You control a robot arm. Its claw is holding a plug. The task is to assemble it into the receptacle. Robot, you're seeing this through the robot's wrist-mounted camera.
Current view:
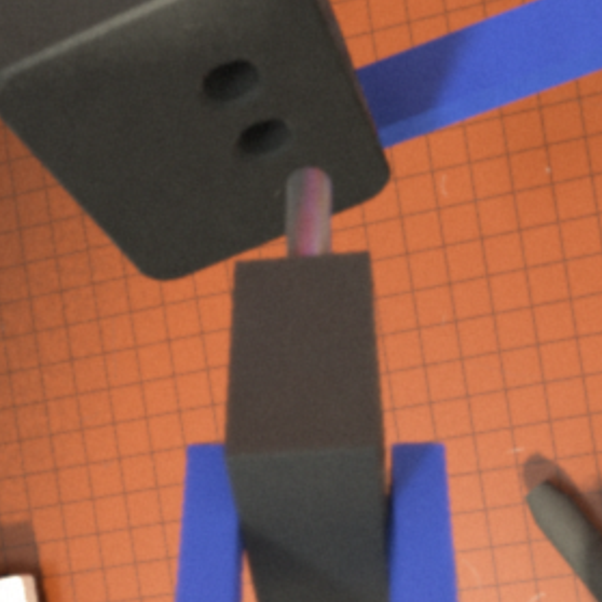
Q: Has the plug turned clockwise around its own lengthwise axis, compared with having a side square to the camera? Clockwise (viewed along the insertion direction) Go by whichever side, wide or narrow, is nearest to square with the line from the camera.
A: No

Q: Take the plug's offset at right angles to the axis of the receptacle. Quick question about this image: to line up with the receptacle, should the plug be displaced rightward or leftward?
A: It should be displaced leftward.

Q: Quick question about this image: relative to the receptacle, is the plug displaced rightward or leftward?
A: It's displaced rightward.

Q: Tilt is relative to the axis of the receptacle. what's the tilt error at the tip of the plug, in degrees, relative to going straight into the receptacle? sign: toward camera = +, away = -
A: -21°

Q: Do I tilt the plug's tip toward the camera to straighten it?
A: Yes.

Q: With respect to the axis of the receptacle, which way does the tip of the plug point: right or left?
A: Right

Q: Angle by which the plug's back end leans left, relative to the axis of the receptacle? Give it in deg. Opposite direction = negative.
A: 12

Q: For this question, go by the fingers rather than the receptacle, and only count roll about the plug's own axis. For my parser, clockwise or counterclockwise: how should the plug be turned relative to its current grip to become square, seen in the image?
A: clockwise

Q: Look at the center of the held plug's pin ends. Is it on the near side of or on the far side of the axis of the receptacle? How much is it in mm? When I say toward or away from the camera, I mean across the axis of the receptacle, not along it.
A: 0.7 mm to the near side

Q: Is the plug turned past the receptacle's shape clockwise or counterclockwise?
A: clockwise

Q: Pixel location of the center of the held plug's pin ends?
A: [314, 229]

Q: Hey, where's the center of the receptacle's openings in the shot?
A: [249, 114]

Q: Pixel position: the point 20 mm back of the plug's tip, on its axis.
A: [314, 355]

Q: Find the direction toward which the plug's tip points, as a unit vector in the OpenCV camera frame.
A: [0.00, -0.77, 0.63]

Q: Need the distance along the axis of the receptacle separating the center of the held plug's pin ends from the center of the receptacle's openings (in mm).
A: 17.8

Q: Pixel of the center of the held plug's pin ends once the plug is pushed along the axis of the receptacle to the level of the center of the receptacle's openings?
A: [272, 102]

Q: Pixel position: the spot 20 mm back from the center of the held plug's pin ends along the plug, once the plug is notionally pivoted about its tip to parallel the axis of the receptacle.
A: [364, 385]

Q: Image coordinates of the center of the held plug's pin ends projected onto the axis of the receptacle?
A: [289, 241]
